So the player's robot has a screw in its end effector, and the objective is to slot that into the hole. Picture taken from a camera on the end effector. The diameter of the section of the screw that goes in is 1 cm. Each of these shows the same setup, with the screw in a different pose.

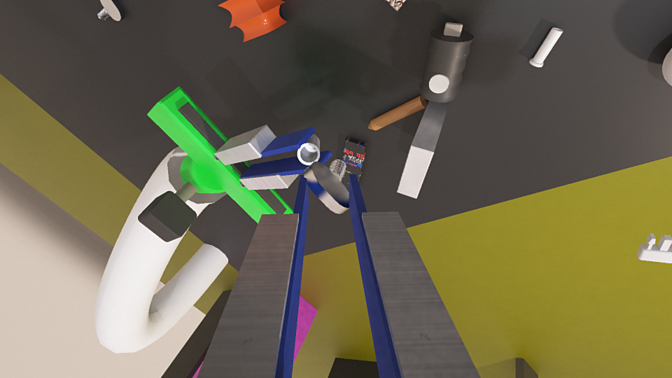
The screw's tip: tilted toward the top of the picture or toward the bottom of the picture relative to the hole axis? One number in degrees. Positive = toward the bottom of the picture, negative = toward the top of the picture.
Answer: -5
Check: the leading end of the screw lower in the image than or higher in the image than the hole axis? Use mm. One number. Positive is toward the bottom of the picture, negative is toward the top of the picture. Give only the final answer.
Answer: 7.4

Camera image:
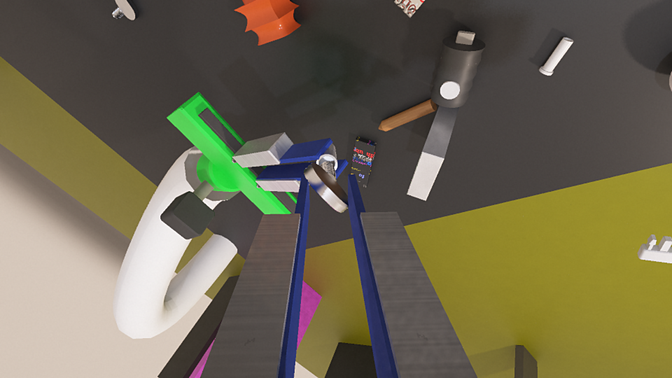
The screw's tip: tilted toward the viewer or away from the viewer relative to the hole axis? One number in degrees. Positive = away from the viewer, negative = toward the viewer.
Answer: 0
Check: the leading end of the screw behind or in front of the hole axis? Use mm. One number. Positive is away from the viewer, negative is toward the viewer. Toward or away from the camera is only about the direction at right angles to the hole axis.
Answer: -0.5

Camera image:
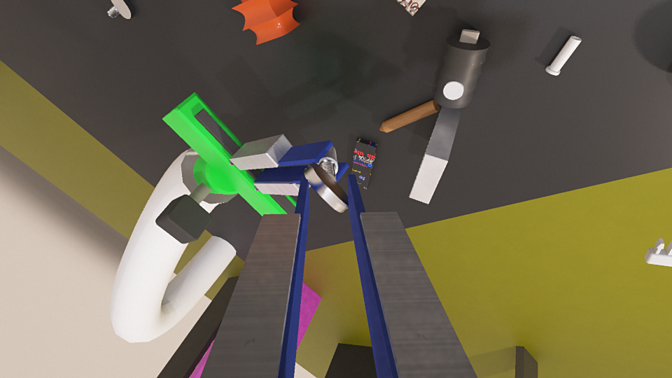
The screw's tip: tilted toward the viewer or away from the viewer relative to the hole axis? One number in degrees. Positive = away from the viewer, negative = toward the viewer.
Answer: 0
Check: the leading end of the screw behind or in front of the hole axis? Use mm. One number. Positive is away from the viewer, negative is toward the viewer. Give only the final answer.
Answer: 0.0

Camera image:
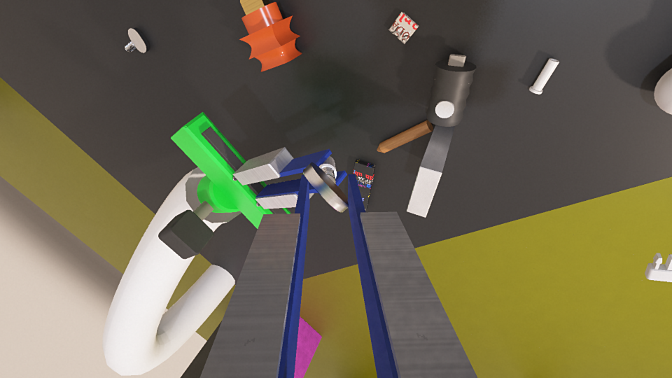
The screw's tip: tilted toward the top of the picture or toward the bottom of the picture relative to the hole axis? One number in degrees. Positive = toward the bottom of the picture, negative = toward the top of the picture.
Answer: 0
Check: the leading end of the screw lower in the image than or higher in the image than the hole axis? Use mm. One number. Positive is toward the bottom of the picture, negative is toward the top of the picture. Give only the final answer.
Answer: -2.3

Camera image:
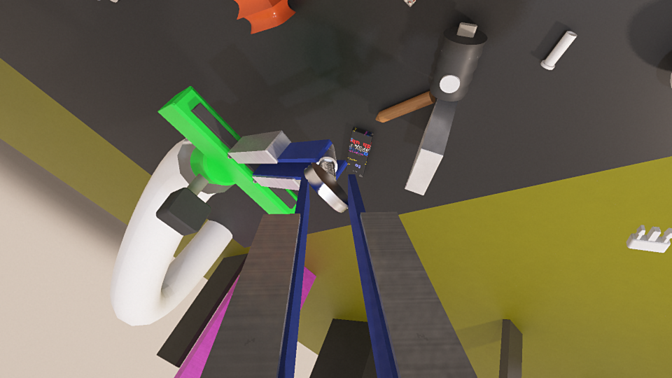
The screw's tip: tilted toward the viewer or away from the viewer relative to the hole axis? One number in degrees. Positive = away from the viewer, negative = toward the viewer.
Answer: 4
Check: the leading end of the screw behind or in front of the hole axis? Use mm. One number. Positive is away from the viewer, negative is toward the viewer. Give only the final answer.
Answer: -1.4

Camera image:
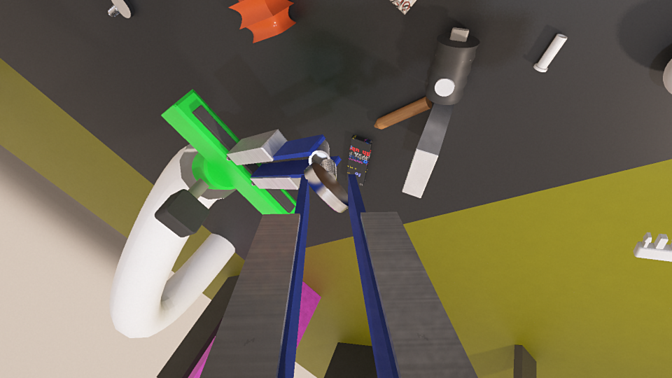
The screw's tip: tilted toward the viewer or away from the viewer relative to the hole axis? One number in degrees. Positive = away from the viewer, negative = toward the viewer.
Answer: -3
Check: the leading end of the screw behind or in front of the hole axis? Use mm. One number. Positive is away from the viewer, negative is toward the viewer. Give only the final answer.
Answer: 0.1

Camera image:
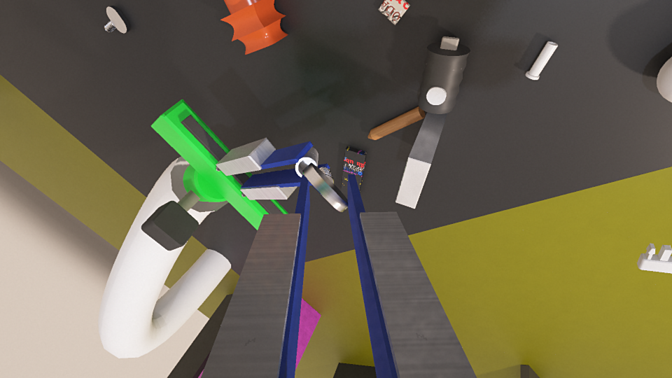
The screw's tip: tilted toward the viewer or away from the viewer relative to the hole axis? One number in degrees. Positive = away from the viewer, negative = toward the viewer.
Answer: 4
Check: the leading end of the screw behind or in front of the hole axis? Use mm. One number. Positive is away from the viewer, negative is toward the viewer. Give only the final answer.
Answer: 2.4

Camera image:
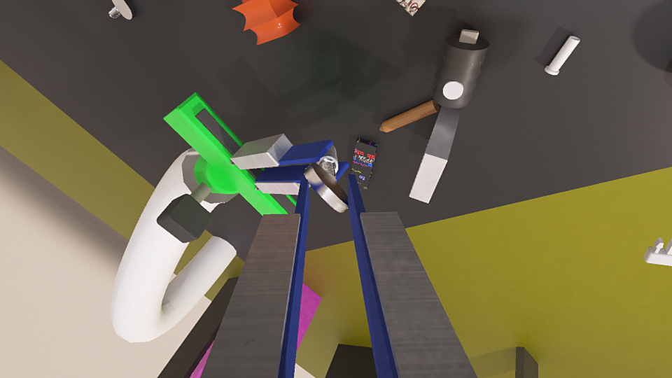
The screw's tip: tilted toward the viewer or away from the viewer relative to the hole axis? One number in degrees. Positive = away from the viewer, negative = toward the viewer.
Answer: 0
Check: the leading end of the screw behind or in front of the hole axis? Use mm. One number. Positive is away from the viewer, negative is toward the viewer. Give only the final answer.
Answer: 0.3
